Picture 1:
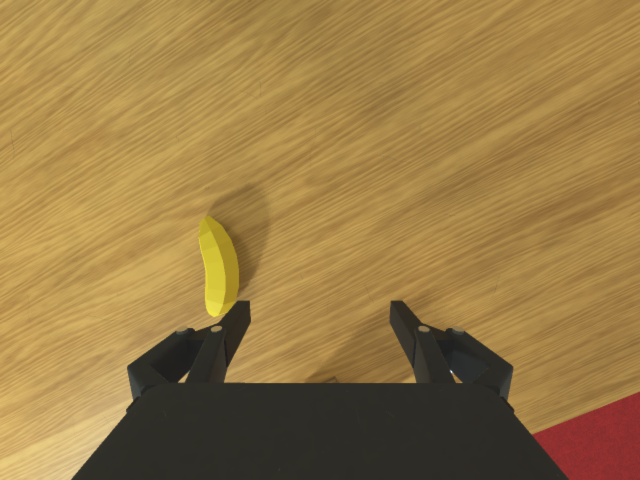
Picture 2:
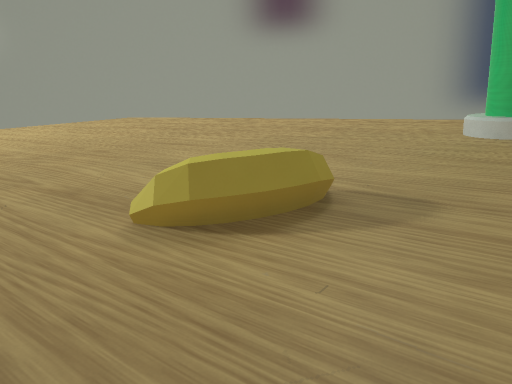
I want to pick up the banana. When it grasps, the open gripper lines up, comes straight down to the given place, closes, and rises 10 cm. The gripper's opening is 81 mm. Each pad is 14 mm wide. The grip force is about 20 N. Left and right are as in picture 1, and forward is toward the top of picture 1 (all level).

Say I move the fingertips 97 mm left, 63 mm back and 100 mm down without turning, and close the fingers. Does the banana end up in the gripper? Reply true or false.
false

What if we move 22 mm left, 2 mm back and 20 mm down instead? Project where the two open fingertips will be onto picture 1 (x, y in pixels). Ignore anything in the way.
(225, 298) and (348, 299)

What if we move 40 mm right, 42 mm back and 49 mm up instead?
(318, 457) and (507, 457)
